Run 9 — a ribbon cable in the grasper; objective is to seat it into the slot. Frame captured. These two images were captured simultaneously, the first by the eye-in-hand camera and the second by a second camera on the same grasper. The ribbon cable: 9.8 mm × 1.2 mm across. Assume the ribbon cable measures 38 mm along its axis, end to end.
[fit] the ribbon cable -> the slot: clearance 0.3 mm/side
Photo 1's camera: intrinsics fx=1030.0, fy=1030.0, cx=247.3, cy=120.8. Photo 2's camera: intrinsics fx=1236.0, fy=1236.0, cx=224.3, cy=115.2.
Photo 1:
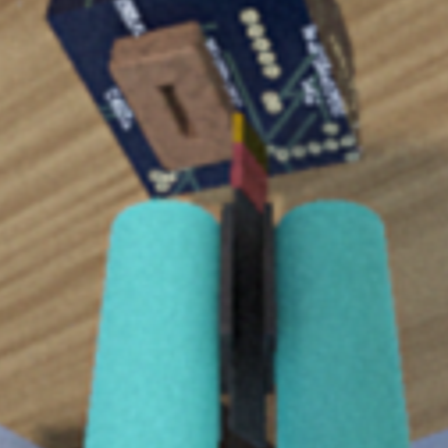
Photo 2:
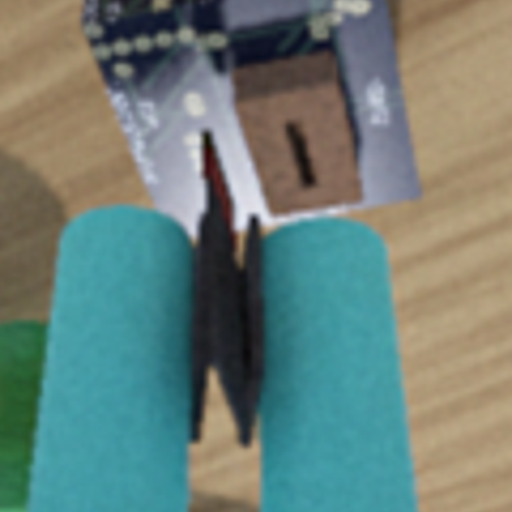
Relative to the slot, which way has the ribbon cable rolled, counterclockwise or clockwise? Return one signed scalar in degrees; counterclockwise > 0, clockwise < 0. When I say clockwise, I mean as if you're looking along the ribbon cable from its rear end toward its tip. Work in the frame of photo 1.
2
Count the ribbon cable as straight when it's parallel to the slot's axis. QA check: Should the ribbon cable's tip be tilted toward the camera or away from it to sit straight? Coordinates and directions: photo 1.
The tip should be tilted 15° away from the camera.
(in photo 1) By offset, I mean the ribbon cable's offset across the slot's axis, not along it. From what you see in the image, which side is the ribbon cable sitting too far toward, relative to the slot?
The right
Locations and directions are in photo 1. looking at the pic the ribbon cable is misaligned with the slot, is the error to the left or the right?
to the right
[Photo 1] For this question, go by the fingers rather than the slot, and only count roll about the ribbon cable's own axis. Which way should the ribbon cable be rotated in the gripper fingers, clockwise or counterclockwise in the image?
Clockwise
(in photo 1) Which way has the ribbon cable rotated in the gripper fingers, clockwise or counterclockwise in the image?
Counterclockwise
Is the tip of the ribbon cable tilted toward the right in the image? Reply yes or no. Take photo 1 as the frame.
no
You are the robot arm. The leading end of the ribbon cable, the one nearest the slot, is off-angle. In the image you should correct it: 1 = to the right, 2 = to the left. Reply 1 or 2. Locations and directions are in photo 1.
1
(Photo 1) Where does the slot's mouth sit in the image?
[179, 114]
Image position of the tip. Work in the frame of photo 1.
[251, 132]
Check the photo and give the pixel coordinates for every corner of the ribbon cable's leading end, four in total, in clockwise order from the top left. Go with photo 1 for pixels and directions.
[233, 114], [242, 113], [269, 148], [260, 150]
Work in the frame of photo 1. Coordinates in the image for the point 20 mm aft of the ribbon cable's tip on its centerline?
[249, 281]
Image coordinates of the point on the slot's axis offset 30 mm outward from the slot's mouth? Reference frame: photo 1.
[159, 309]
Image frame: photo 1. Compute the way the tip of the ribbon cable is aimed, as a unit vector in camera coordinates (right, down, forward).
[0.01, -0.87, 0.50]
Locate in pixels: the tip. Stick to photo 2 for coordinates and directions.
[218, 166]
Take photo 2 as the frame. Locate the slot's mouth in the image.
[301, 155]
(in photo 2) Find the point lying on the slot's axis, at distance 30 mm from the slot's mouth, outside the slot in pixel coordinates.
[322, 385]
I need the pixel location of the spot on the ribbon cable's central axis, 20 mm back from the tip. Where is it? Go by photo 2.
[224, 275]
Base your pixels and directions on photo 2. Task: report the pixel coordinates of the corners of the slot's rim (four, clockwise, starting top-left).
[284, 125], [300, 122], [317, 185], [302, 188]
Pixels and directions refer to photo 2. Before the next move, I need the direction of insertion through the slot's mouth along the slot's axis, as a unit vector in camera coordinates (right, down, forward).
[-0.02, -0.69, 0.72]
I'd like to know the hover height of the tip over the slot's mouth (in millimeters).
2.6
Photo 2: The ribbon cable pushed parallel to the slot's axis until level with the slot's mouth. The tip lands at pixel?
[217, 150]
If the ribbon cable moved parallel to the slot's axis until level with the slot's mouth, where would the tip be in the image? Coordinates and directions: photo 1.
[252, 118]
